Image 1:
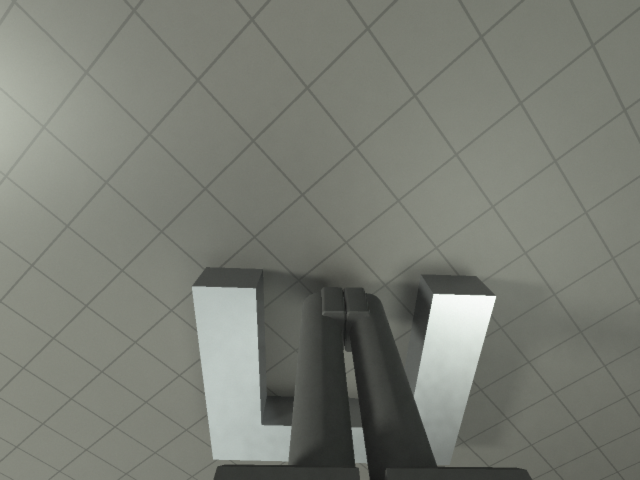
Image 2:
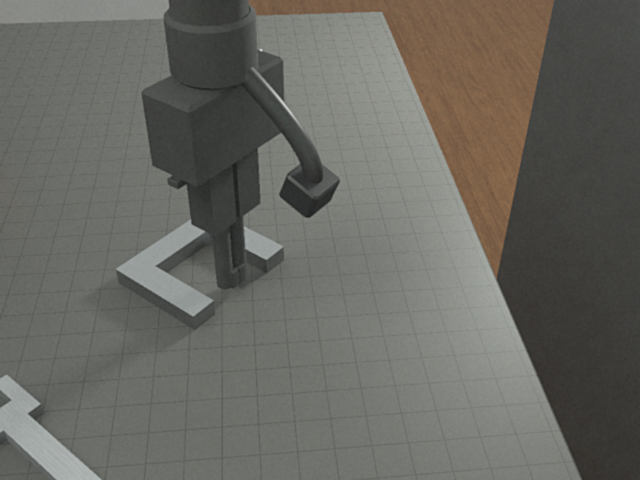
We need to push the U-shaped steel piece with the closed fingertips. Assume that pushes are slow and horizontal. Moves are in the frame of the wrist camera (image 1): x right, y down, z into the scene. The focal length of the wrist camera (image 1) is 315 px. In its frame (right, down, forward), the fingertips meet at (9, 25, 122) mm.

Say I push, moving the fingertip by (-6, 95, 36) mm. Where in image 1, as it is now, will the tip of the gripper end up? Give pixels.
(325, 478)

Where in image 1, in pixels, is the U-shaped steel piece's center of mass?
(335, 388)

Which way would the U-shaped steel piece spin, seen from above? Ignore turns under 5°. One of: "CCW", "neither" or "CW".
neither

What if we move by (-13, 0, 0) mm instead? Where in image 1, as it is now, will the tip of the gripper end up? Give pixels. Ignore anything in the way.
(308, 305)
